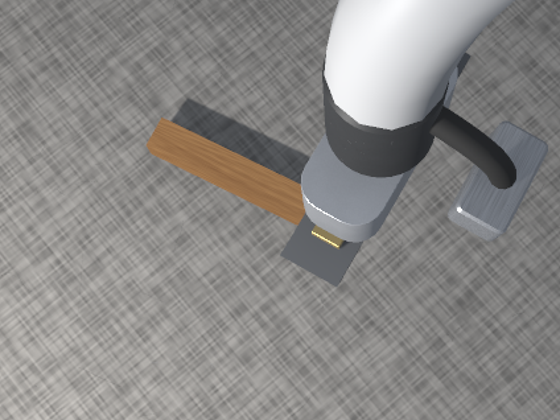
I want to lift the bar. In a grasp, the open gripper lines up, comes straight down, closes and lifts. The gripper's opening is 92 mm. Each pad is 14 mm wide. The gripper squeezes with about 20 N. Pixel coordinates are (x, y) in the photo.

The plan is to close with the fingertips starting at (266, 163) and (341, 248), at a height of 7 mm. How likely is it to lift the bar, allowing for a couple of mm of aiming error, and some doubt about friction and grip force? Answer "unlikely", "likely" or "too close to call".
too close to call
